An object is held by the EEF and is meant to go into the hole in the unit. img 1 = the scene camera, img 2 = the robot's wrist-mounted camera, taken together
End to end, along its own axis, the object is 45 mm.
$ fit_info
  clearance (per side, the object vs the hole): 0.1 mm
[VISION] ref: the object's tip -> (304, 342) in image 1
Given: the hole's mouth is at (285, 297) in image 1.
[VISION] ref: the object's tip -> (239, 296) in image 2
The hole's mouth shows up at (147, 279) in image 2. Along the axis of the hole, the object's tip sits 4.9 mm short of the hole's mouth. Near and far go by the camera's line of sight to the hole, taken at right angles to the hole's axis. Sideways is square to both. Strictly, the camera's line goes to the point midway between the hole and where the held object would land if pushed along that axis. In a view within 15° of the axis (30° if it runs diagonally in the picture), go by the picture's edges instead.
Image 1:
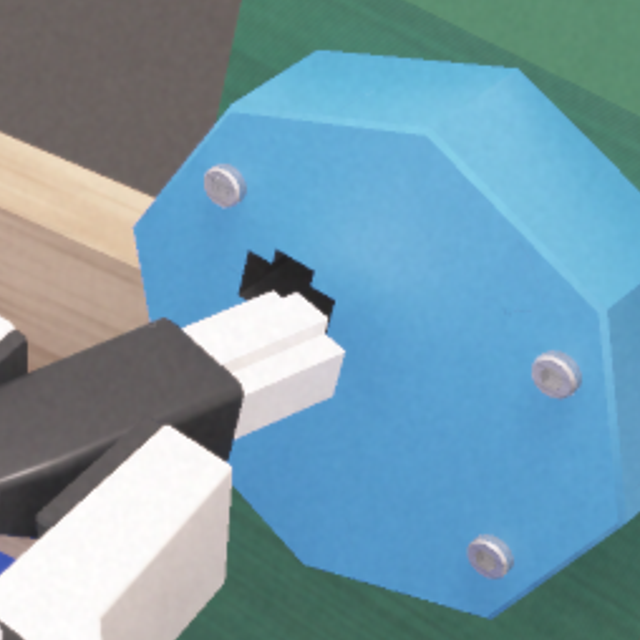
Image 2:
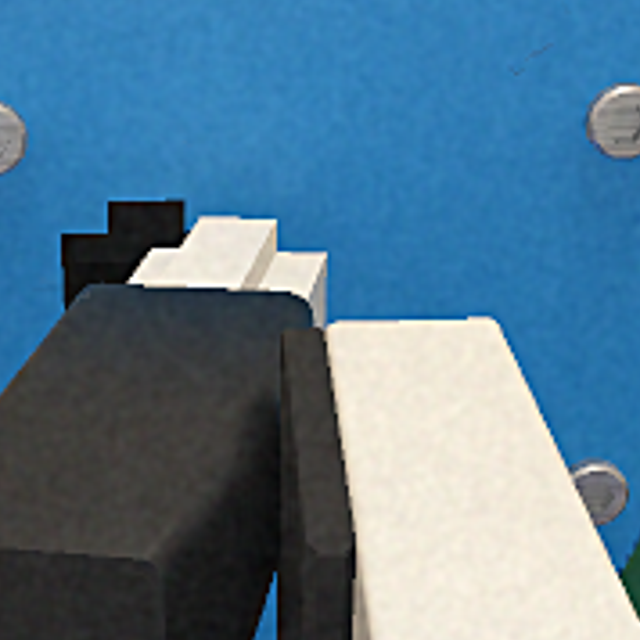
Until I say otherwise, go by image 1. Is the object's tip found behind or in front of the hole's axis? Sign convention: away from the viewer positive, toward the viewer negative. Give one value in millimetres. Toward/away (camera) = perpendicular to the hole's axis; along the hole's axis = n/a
-3.3
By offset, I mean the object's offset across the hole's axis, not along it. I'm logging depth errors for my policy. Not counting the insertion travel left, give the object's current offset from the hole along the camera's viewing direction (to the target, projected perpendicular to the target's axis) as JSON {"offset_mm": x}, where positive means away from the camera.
{"offset_mm": -3.3}
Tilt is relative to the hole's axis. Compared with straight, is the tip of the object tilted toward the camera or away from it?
The tip is tilted 6° toward the camera.
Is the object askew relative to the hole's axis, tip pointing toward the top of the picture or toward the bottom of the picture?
Down
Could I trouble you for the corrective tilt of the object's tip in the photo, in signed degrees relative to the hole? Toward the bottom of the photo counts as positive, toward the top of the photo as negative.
-11°
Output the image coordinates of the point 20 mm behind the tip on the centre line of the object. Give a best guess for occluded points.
(161, 403)
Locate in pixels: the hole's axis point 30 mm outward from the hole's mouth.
(113, 419)
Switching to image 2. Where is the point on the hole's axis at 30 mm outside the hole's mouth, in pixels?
(143, 455)
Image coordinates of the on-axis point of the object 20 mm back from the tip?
(179, 411)
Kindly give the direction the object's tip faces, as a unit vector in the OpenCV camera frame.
[0.22, -0.41, 0.89]
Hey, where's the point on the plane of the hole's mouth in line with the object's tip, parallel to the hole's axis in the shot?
(237, 273)
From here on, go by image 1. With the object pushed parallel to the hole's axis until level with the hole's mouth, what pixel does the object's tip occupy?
(331, 323)
